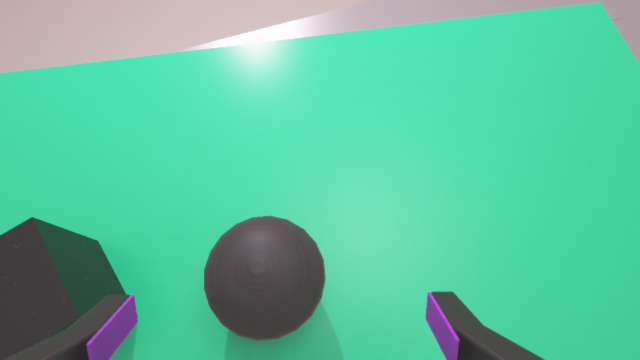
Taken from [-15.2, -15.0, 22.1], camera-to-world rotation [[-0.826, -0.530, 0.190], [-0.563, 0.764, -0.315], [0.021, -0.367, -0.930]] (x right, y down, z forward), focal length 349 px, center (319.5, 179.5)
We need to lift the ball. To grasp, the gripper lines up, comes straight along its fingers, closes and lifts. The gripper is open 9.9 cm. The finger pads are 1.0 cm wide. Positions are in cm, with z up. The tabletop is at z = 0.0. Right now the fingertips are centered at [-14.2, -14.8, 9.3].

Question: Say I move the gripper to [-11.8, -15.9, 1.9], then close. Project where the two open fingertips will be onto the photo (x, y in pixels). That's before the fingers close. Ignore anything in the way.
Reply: [182, 267] and [358, 266]

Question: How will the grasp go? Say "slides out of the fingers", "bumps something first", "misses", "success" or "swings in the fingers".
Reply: success

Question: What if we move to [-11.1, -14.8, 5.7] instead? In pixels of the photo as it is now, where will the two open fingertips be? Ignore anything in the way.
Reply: [124, 269] and [342, 267]

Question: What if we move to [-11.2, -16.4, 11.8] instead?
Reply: [64, 200] and [387, 199]

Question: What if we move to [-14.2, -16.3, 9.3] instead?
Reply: [168, 269] and [446, 267]

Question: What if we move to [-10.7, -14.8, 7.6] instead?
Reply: [93, 257] and [338, 255]

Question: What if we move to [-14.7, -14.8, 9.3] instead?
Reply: [147, 317] and [439, 314]

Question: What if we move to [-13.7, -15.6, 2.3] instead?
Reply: [202, 293] and [386, 291]

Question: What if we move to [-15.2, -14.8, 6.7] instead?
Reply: [185, 325] and [429, 322]
